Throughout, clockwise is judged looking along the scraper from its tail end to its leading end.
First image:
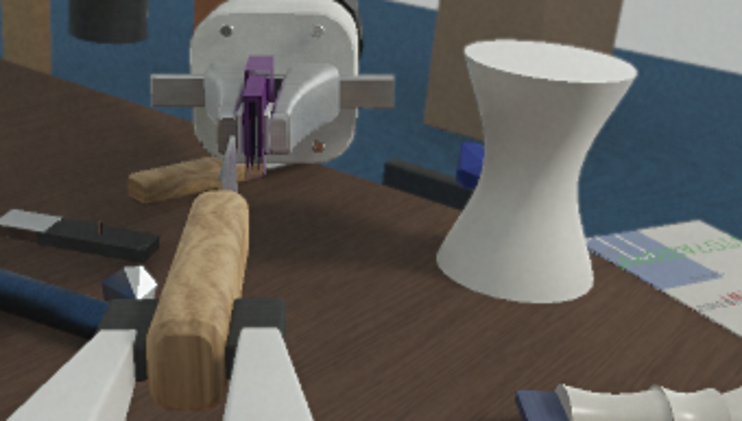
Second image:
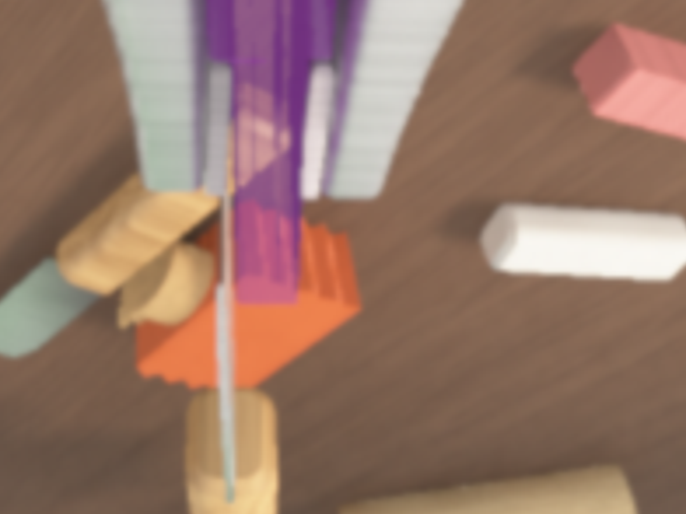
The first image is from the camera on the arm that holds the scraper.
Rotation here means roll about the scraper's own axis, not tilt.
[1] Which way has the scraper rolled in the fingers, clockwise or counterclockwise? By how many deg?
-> 0°
